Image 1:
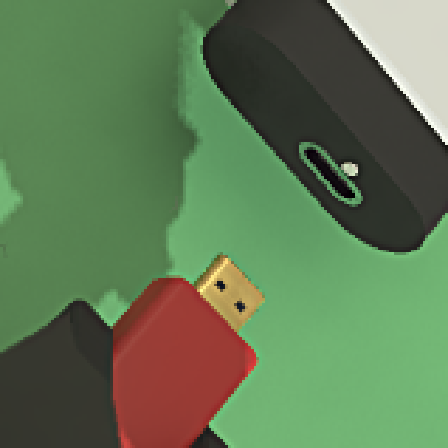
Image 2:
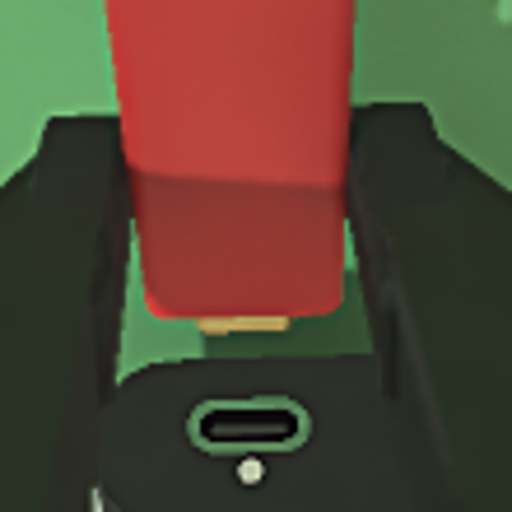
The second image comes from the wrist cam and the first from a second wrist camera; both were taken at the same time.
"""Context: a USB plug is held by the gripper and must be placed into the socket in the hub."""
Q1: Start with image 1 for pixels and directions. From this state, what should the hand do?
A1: It's lined up and straight, so slide it straight in.
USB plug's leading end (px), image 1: [242, 276]
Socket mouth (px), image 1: [330, 173]
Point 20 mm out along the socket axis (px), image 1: [235, 285]
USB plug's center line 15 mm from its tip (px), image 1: [166, 366]
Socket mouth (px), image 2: [249, 425]
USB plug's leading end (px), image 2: [244, 319]
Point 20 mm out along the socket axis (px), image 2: [243, 310]
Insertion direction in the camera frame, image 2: [0.07, 0.68, 0.73]
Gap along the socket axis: 18.4 mm
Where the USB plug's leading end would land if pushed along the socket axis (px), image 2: [248, 424]
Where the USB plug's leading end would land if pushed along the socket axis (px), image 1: [329, 173]
